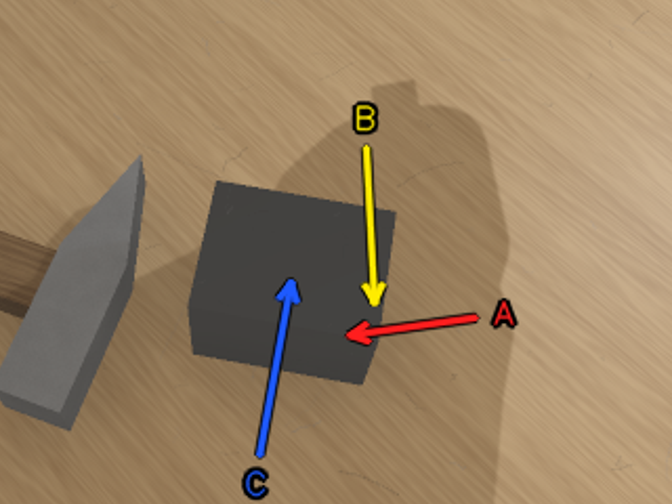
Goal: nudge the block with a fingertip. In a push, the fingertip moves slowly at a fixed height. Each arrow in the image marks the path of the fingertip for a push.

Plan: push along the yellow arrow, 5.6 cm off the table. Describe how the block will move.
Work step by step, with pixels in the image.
The push goes from [366, 148] to [374, 302].
In the image, it goes mostly down.
The center of mass is at [291, 285]. Projected to the push's height, it's at [293, 264].
The push's line passes right of the center of mass.
Pushing down, right of the center of mass, turns it clockwise.
Answer: It slides, and turns clockwise by about 45° (seen from above).
